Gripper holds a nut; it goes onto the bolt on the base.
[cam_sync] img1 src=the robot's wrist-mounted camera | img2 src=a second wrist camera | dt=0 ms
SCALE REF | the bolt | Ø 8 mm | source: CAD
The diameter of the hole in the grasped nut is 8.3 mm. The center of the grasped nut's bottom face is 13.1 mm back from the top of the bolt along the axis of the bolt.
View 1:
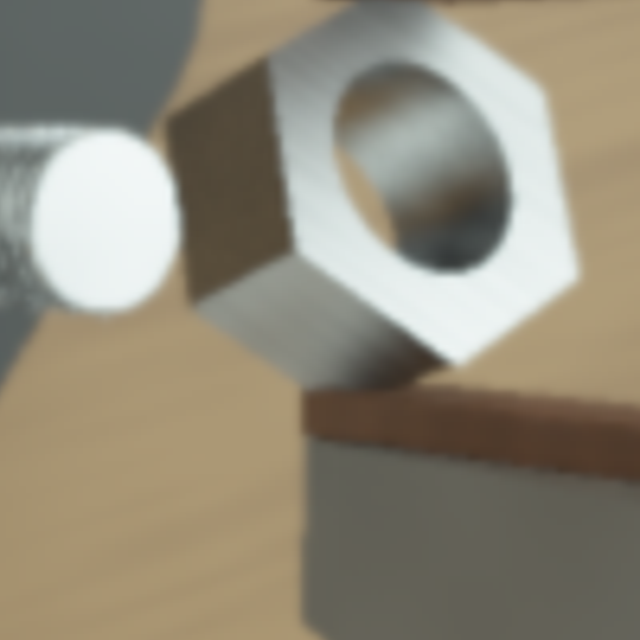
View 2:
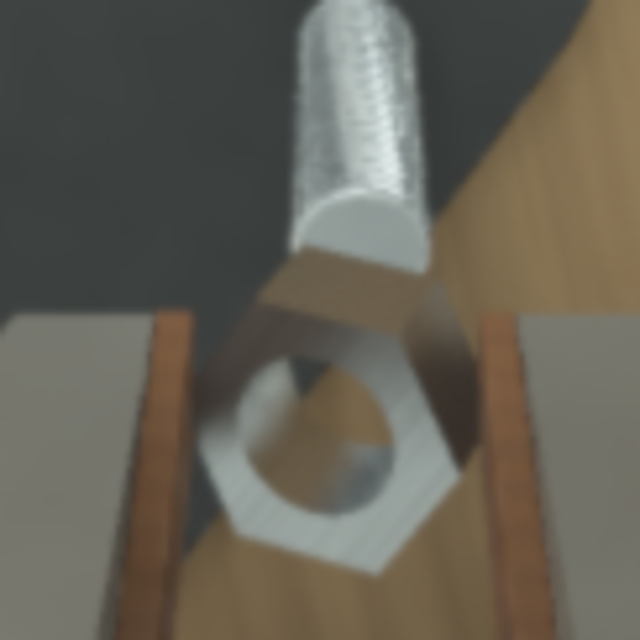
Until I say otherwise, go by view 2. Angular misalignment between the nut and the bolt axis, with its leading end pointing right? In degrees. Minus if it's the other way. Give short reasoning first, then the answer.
Leading end at (363, 371)
10 mm back along its center line: (291, 470)
If it were straight, that would be at (365, 479)
The difference has a component of 74.1 px left
At about 21.02 px/mm, that's 74.1 / 21.02 = 3.5 mm
Its back end leans asin(3.5 / 10) = 20° that way, so its leading end points right
Answer: +20
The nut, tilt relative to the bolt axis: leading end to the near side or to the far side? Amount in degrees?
far side, 1 deg
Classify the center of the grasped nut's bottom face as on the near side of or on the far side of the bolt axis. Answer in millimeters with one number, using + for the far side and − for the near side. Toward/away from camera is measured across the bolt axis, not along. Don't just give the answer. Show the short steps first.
View 2: leading end at (363, 371), bolt at (360, 254)
View 1: leading end at (308, 229), bolt at (107, 221)
Let g be the gap along the axis, d the offset away from view 2's camera, and s the offset to the right in view 2
s ≈ 0.0 mm
In view 2 it looks 5.8 mm out along the axis: 0.45 g + 0.89 d = 5.8
In view 1 it looks 7.6 mm out along the axis: 0.58 g - 0.81 d + 0.03 s = 7.6
Solving: g = 13.0 mm, d = -0.1 mm
Answer: -0.1
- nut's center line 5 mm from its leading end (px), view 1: (392, 184)
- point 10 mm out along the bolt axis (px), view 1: (257, 227)
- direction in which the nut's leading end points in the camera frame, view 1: [-0.48, 0.32, 0.82]
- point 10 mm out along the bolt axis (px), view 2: (362, 342)
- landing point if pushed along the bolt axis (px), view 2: (360, 253)
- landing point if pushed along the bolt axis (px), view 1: (107, 222)
